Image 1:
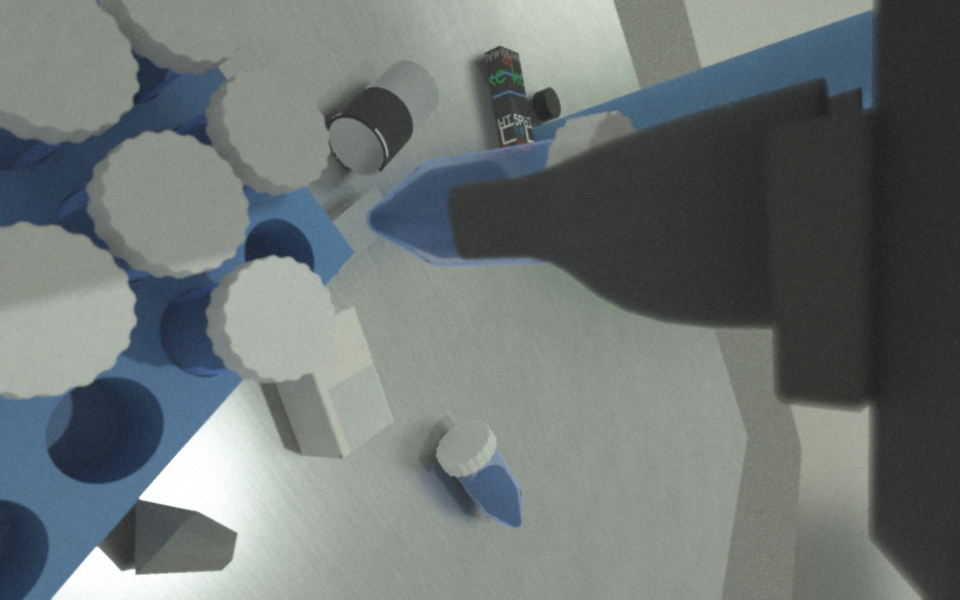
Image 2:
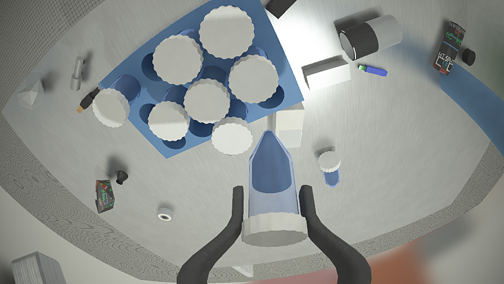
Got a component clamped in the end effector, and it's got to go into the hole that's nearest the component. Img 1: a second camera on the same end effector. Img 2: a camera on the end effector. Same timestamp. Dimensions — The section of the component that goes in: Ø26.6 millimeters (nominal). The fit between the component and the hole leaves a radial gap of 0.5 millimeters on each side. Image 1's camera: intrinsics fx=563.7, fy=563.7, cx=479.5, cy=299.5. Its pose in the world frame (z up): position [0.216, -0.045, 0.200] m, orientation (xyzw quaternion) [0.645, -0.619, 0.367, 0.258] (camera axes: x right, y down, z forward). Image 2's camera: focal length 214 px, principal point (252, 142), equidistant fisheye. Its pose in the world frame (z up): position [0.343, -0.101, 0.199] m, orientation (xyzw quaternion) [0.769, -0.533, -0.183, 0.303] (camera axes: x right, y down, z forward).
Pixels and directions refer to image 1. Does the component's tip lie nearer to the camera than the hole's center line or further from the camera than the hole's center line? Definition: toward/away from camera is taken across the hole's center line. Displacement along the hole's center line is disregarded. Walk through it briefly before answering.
Image 1: tip at (375, 220), hole at (281, 257)
Image 2: tip at (268, 132), hole at (269, 96)
Let g be the gap along the axis, d the offset away from image 1's camera, and s the offset downward in image 1
s ≈ -2.9 mm
In image 1 it looks 26.9 mm out along the axis: 0.58 g + 0.82 d + 0.01 s = 26.9
In image 2 it looks -5.9 mm across the axis (right is positive): 0.98 d - 0.19 s = -5.9
Solving: g = 55.7 mm, d = -6.6 mm
Answer: nearer

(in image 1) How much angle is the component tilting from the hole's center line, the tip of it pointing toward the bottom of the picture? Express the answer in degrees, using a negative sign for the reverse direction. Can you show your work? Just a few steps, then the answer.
Tip at (375, 220)
20 mm back along its center line: (428, 215)
If it were straight, that would be at (428, 204)
The difference has a component of 10.5 px toward the bottom of the picture
At about 3.94 px/mm, that's 10.5 / 3.94 = 2.7 mm
Its tail end leans asin(2.7 / 20) = 8° that way, so its tip points toward the top of the picture
Answer: -8
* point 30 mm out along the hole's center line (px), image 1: (336, 241)
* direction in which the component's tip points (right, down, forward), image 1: [-0.80, -0.02, 0.60]
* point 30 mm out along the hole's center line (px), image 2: (273, 114)
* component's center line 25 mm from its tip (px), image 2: (270, 162)
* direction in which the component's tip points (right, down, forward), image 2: [0.00, -0.76, 0.65]
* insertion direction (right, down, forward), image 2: [-0.04, -0.66, 0.75]
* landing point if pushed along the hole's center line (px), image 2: (262, 93)
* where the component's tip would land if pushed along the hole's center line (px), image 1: (262, 254)
